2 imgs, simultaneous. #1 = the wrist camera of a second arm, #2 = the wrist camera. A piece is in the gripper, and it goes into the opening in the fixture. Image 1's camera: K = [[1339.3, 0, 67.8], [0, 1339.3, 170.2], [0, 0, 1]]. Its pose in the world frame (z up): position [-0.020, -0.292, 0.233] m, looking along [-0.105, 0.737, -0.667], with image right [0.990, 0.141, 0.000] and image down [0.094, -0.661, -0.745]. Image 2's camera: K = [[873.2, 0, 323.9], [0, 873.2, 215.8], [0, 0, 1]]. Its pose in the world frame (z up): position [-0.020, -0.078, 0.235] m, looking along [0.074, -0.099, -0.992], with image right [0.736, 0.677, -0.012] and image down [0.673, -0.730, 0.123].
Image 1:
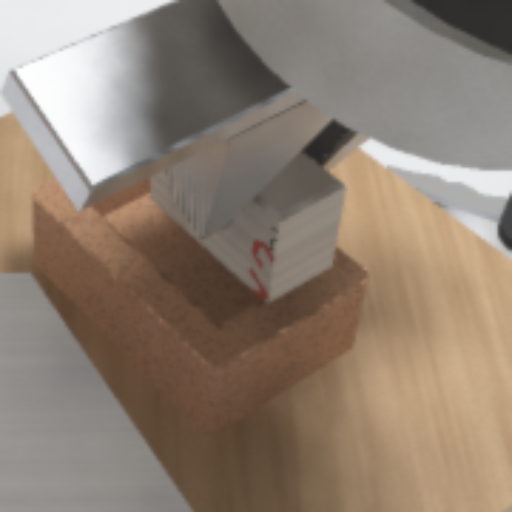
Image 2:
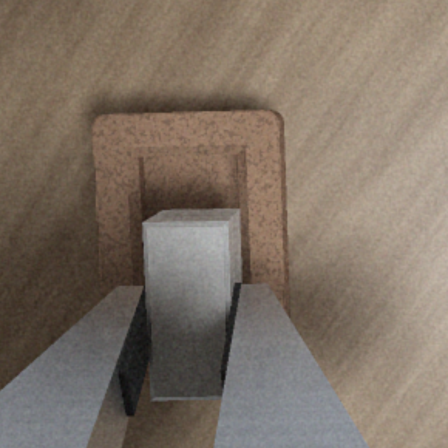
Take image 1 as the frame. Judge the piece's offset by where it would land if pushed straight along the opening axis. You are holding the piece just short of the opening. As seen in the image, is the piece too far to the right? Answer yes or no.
Yes

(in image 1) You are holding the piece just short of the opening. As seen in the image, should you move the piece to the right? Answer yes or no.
No

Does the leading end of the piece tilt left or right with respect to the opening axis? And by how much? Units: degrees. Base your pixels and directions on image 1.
0.0°

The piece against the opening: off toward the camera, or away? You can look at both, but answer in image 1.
toward the camera

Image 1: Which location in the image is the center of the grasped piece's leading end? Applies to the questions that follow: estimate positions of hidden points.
[237, 235]

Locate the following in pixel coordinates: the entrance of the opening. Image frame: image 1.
[195, 231]

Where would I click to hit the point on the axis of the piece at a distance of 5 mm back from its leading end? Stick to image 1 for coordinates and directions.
[240, 214]

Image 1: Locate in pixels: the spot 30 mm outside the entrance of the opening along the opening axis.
[206, 102]

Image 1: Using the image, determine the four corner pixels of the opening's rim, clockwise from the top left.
[90, 197], [173, 156], [305, 267], [220, 317]

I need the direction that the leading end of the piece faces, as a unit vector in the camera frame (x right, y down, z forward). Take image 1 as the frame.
[0.00, 0.74, 0.67]

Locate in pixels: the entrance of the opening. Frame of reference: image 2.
[190, 248]

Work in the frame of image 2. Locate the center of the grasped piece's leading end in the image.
[205, 288]

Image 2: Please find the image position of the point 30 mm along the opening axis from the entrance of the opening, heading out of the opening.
[160, 277]

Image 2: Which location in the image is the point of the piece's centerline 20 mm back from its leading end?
[188, 312]

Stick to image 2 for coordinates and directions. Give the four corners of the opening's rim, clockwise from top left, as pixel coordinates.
[136, 157], [236, 154], [243, 336], [145, 339]

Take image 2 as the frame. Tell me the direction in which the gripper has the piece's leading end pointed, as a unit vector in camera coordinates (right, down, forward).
[0.01, -0.12, 0.99]

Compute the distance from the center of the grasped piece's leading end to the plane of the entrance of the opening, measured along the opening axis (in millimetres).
3.4 mm

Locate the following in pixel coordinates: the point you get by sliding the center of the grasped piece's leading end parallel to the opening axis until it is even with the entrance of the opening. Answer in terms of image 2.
[207, 285]

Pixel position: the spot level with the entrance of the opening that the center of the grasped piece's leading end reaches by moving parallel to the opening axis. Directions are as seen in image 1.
[236, 248]
